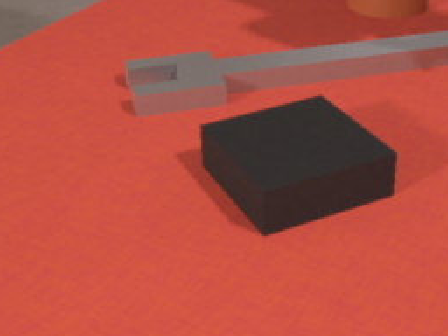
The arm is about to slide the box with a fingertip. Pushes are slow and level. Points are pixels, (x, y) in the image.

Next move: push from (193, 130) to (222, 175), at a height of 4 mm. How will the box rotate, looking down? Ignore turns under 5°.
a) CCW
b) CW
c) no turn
a

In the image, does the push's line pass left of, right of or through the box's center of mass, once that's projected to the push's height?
Left of it

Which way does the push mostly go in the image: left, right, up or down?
down
